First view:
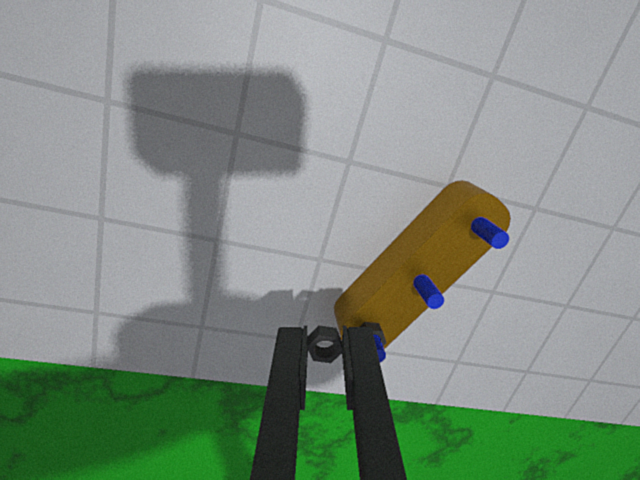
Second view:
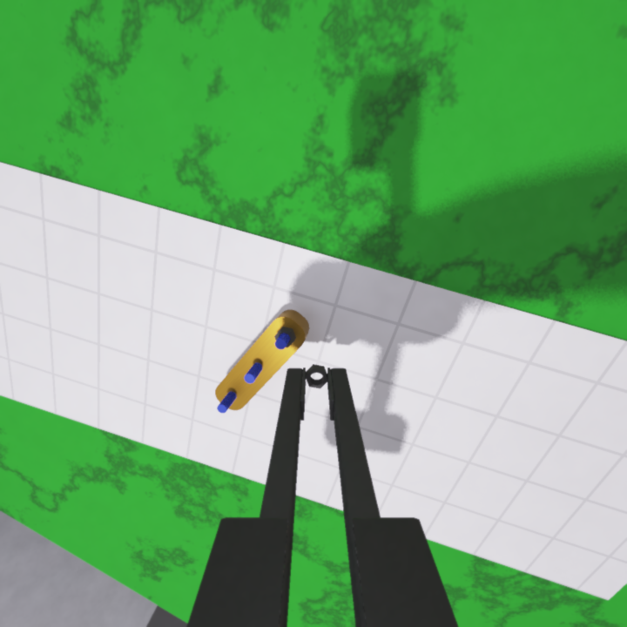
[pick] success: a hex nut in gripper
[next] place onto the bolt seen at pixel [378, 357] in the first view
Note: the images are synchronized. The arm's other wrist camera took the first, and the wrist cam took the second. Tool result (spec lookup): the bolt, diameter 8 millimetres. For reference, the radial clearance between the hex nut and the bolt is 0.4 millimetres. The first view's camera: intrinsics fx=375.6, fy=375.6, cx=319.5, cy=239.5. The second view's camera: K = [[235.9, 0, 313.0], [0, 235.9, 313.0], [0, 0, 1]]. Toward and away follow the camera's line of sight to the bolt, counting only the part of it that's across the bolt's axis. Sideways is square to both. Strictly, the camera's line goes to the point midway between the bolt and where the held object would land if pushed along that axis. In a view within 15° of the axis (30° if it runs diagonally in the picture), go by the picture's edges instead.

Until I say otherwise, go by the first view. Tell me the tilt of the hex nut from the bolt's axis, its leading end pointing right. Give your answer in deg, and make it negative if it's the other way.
+5

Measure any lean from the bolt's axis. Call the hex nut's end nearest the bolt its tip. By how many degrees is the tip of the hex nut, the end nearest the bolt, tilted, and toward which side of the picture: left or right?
5° to the right

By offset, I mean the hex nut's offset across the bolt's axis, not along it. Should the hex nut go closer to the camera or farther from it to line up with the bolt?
Farther

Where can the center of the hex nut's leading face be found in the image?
[324, 338]

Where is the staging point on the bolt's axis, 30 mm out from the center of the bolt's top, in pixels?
[399, 411]

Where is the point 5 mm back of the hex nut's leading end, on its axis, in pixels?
[324, 346]

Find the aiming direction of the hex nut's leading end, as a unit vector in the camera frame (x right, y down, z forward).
[-0.03, -0.40, 0.92]

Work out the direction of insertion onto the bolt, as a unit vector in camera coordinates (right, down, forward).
[-0.12, -0.41, 0.91]

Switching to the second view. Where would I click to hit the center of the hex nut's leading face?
[316, 373]

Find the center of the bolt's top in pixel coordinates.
[280, 344]

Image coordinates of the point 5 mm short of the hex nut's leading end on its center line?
[316, 377]

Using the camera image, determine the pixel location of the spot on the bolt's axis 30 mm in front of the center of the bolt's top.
[266, 365]

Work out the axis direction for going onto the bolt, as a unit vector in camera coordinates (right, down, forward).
[0.12, -0.26, 0.96]

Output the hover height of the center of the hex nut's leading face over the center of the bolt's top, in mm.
5.1 mm

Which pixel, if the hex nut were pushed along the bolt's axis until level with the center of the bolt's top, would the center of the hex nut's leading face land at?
[317, 369]

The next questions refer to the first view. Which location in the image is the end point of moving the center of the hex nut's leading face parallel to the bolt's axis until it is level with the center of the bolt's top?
[322, 331]
